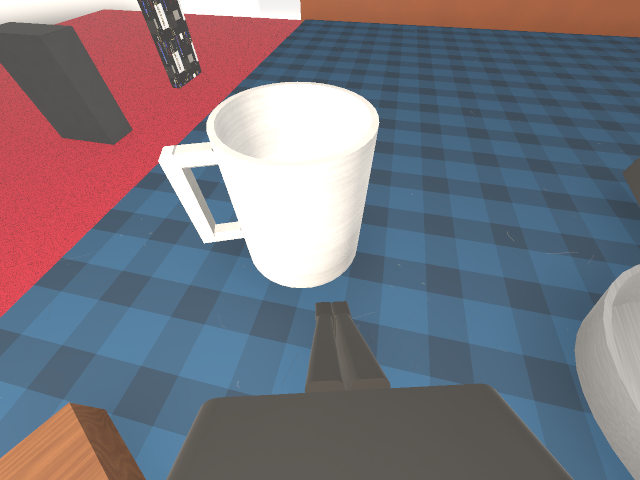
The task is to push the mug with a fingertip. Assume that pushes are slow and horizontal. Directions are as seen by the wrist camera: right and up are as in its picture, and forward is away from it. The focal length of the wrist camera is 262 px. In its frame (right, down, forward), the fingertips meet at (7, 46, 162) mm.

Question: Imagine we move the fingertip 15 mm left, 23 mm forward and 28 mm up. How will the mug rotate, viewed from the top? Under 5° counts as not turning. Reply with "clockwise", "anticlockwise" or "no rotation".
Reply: no rotation

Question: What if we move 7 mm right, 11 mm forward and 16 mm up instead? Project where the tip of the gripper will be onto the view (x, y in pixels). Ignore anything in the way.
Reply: (341, 285)

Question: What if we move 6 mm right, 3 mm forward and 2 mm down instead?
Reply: (341, 317)

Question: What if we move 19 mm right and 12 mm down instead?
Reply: (362, 334)
